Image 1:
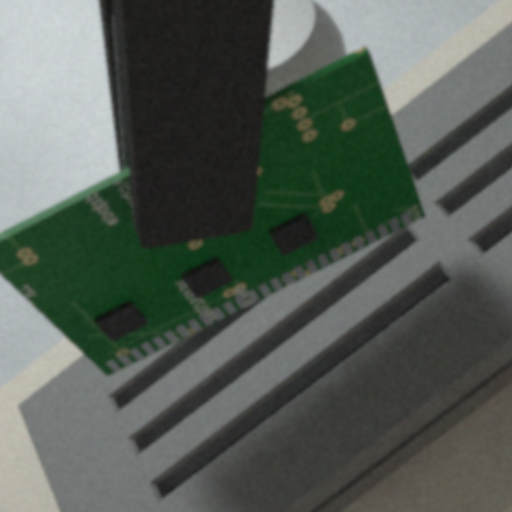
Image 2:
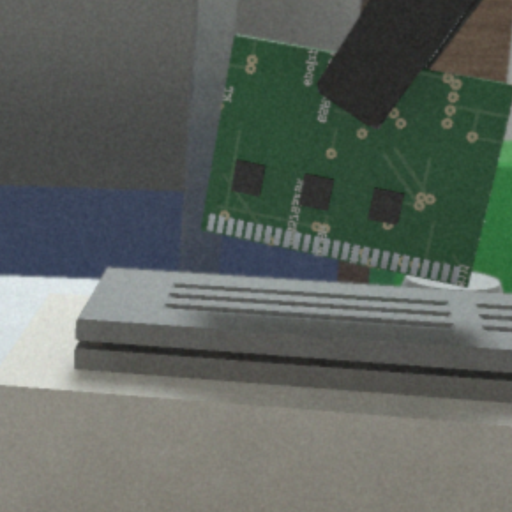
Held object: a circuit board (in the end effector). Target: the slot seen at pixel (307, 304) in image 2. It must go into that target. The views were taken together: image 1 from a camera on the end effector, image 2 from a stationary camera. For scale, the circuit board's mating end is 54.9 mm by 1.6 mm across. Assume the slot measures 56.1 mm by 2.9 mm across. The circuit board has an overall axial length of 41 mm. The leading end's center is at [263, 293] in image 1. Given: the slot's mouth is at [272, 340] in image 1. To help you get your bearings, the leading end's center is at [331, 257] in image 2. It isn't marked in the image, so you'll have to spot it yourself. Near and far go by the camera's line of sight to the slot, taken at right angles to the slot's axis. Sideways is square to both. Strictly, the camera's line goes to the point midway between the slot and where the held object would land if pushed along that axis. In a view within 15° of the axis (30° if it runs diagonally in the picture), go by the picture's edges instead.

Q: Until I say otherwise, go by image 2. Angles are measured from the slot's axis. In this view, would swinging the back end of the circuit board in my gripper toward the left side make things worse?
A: No

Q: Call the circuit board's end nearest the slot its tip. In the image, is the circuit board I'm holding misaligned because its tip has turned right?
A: No

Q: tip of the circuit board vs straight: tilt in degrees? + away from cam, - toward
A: +6°

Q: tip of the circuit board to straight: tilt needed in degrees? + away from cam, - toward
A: -6°

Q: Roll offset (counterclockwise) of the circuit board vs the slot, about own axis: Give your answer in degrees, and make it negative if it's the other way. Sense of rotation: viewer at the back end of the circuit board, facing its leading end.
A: -9

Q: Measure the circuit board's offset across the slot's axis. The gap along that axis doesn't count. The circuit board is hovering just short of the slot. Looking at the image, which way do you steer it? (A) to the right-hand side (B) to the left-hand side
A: B

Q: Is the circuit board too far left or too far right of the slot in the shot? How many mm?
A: Right, 4.0 mm

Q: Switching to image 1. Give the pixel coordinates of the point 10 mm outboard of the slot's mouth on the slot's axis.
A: [245, 313]

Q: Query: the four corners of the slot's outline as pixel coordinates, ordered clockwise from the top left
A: [132, 438], [406, 227], [416, 238], [138, 452]

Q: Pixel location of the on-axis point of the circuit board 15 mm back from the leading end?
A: [233, 248]

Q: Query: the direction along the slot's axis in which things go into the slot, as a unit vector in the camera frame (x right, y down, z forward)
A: [0.46, 0.52, 0.72]

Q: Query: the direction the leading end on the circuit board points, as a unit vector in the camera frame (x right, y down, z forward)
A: [0.32, 0.52, 0.79]

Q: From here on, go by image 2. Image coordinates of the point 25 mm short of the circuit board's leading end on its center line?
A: [355, 139]

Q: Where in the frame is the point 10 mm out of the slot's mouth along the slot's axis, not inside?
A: [311, 257]

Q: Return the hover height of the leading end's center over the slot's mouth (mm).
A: 10.0 mm

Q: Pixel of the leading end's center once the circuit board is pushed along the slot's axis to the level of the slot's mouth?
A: [327, 305]

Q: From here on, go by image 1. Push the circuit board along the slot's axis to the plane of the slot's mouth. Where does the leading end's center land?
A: [289, 321]

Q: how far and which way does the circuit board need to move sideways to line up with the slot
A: 4.1 mm left

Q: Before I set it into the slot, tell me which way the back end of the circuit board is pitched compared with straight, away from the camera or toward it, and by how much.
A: Toward the camera by 7°
